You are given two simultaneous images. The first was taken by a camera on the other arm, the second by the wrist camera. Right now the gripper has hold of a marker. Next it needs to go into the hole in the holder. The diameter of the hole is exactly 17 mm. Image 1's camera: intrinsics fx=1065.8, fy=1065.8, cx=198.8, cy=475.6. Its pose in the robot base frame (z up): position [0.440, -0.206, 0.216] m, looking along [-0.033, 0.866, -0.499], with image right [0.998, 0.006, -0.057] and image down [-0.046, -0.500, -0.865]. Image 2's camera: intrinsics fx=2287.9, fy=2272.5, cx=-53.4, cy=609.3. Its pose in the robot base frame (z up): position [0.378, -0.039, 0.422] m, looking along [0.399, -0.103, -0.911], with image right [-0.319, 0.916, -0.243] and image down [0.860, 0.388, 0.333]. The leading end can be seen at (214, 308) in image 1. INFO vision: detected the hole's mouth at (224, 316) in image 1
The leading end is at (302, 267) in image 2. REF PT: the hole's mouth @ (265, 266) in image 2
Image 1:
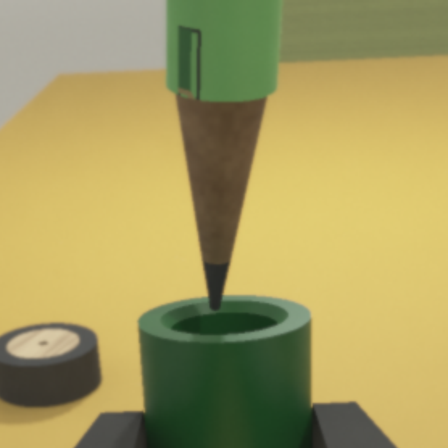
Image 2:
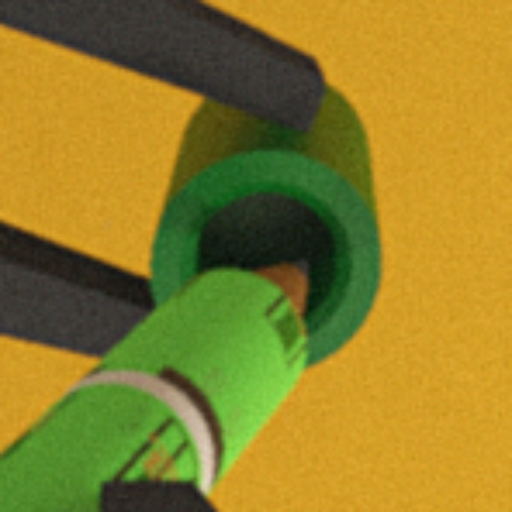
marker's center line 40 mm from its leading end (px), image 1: (222, 46)
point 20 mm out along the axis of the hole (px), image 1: (218, 186)
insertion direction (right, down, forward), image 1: [0.05, 0.91, 0.40]
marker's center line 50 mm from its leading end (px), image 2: (193, 383)
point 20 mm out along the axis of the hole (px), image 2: (261, 309)
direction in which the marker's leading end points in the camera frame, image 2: [0.35, -0.36, 0.87]
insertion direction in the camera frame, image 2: [0.15, -0.38, 0.91]
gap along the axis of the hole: 0.3 mm
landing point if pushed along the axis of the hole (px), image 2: (302, 267)
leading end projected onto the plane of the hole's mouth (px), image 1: (215, 310)
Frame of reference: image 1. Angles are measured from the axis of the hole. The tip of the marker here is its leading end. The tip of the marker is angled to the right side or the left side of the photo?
It is angled to the left side.
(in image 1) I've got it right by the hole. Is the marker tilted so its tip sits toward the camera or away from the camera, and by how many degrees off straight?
Tip away from the camera, 11°
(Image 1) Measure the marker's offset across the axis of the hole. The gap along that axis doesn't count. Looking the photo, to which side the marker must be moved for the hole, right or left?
Right
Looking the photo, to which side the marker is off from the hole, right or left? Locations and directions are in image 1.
Left
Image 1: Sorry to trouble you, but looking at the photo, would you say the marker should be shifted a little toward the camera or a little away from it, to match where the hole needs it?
toward
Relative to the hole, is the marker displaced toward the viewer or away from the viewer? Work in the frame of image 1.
Away from the viewer
